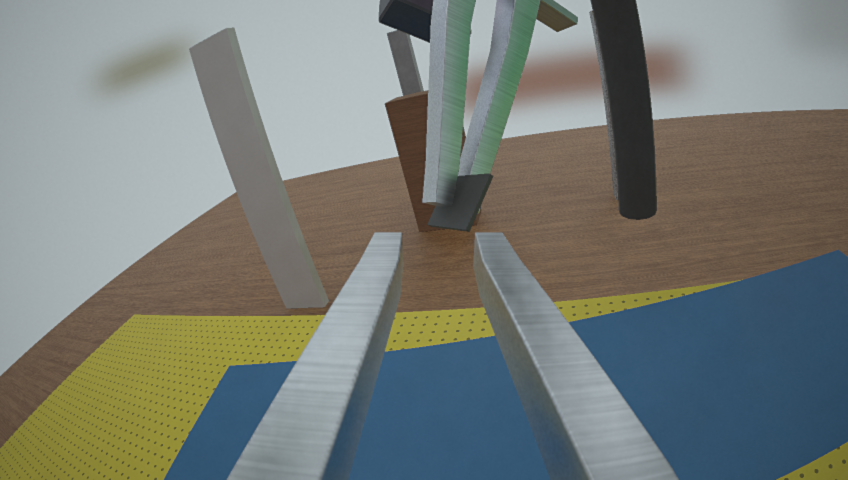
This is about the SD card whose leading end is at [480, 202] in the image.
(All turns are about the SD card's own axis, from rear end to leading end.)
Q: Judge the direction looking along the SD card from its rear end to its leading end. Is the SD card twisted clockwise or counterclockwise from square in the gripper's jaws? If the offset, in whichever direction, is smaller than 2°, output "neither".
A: Counterclockwise
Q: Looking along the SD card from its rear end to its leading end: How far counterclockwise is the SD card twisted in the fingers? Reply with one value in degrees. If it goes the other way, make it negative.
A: 14
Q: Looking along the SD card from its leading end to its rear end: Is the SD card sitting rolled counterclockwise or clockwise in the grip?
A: Clockwise
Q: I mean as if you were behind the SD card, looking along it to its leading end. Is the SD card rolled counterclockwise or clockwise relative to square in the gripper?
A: Counterclockwise
